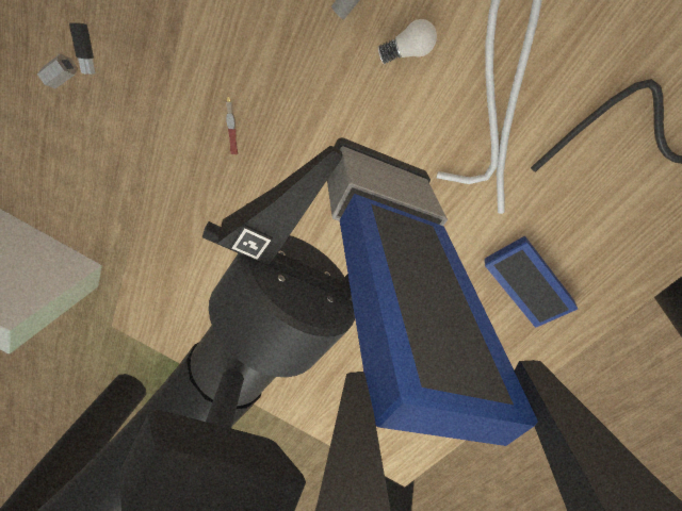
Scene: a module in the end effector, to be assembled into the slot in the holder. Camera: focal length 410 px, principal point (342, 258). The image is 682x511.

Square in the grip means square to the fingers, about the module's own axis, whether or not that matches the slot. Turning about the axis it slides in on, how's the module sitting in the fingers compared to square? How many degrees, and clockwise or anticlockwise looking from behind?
25 degrees clockwise
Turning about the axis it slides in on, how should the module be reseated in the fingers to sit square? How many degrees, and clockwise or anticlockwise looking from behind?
25 degrees anticlockwise
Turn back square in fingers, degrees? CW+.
-25°
